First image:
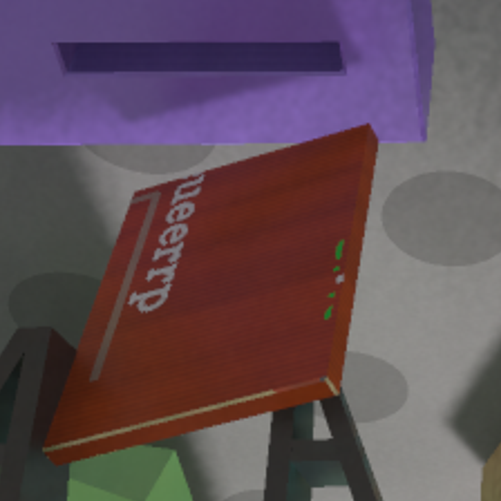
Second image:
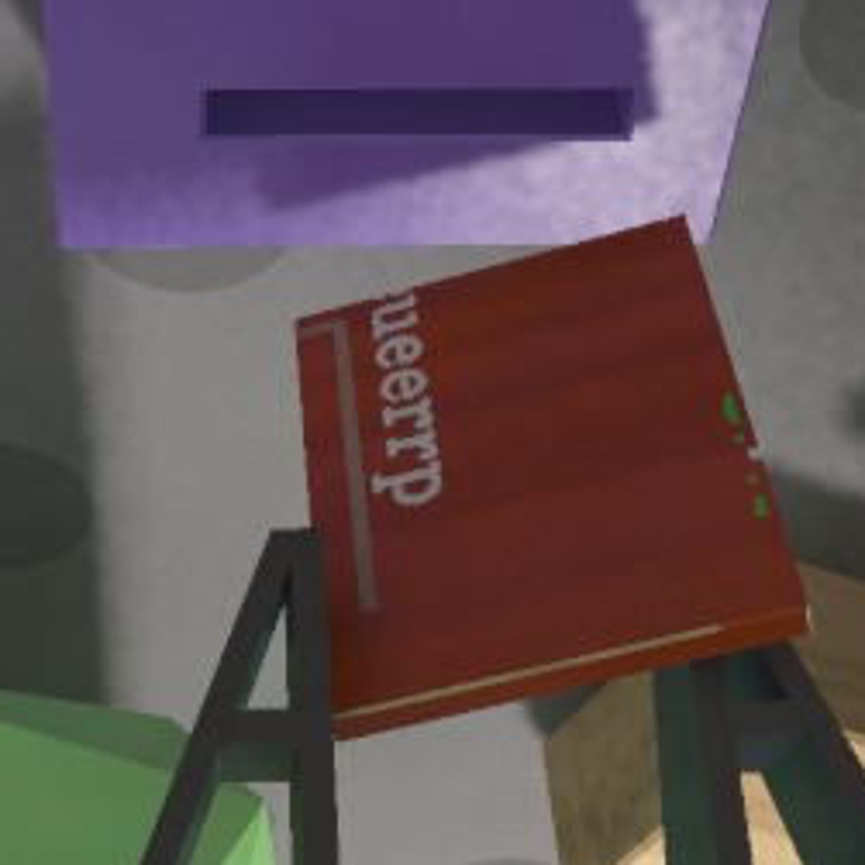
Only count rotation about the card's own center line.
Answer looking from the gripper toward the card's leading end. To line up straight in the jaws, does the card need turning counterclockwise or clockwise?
clockwise
